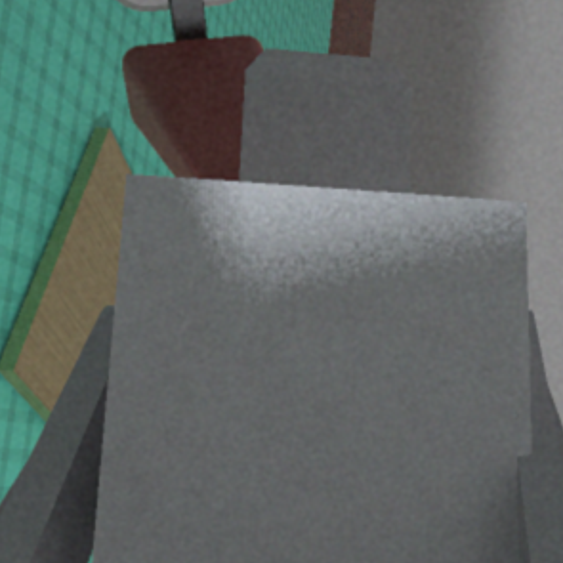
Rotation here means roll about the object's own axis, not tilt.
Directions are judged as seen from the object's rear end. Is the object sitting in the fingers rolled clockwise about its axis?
Yes
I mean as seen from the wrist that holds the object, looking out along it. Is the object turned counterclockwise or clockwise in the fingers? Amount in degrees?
Clockwise, 9.3°
